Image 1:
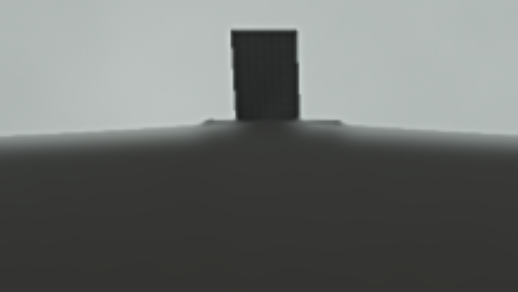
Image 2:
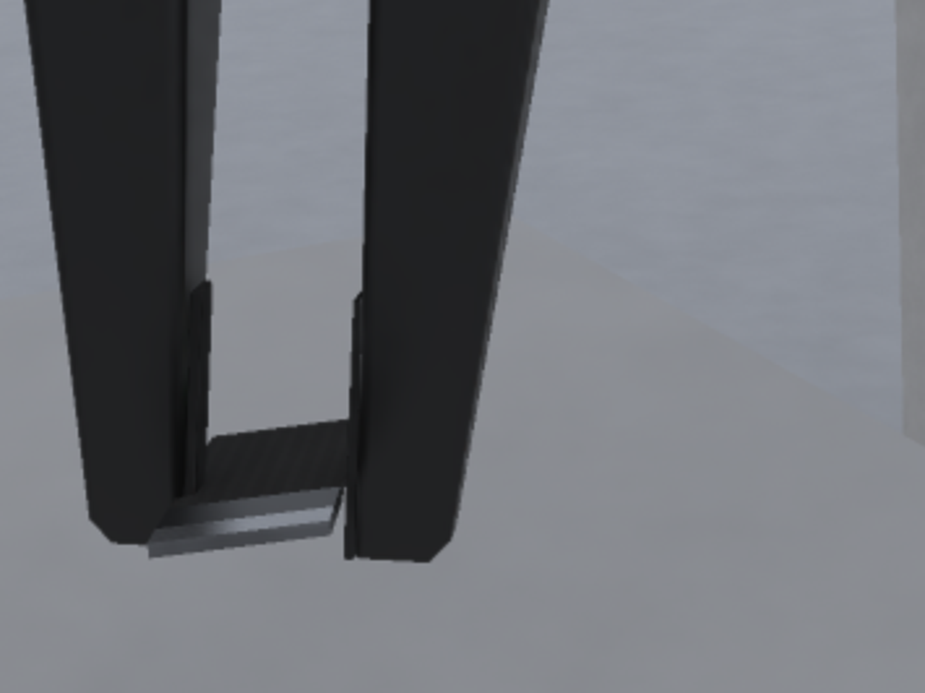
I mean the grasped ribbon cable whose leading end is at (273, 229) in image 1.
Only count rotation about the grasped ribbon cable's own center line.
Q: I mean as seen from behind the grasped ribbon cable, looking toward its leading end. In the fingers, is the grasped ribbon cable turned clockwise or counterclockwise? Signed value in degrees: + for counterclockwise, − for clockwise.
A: -10

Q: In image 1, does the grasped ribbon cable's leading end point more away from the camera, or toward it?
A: away

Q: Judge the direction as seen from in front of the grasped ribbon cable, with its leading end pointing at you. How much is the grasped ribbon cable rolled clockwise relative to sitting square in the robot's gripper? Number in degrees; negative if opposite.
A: -10

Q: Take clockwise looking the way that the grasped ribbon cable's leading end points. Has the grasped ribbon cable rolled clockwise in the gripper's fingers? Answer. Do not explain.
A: yes

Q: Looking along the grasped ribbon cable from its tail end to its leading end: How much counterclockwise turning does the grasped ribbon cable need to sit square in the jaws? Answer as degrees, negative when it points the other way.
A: +10
